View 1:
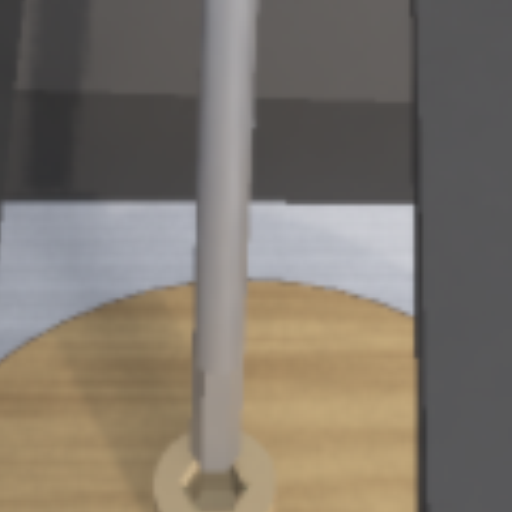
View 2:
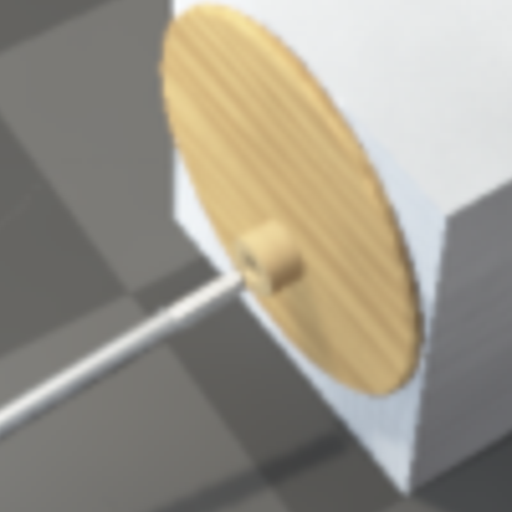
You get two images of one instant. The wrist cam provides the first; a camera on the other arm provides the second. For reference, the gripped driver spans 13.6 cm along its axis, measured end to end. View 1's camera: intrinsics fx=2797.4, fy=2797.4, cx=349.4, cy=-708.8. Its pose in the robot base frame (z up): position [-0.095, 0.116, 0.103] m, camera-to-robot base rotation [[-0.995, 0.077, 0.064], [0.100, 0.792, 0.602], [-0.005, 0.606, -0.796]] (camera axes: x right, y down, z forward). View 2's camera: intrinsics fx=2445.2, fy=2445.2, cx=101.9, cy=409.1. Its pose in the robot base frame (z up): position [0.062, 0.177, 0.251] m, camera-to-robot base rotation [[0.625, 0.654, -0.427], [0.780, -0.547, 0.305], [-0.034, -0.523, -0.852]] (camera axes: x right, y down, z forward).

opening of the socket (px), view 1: [214, 482]
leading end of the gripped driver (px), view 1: [215, 454]
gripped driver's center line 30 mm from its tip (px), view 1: [225, 135]
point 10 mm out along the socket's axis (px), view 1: [210, 401]
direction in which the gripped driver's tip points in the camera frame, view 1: [-0.04, 0.87, 0.49]
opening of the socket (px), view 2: [251, 268]
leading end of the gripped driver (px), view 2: [241, 279]
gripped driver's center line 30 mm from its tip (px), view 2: [35, 403]
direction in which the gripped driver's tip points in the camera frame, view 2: [0.85, -0.51, 0.12]
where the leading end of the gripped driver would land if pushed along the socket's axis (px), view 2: [251, 273]
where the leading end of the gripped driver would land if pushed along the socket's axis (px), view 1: [215, 466]
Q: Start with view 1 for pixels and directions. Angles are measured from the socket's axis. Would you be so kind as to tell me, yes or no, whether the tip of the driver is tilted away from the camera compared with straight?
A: No
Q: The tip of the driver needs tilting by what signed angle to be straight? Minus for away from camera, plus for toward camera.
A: -8°
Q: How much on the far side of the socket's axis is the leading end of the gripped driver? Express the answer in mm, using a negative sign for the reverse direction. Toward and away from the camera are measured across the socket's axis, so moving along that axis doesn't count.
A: 1.2
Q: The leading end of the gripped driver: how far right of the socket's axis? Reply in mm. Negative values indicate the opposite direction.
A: 0.1
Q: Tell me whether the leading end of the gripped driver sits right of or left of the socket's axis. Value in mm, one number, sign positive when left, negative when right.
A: -0.1
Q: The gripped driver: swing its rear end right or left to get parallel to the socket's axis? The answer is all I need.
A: left
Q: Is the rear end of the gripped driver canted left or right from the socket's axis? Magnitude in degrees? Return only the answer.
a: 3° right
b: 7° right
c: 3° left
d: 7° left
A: a
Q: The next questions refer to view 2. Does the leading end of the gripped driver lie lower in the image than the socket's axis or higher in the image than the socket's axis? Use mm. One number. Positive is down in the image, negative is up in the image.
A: 0.6
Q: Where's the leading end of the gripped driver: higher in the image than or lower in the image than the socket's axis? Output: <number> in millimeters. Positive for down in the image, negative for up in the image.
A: 0.6
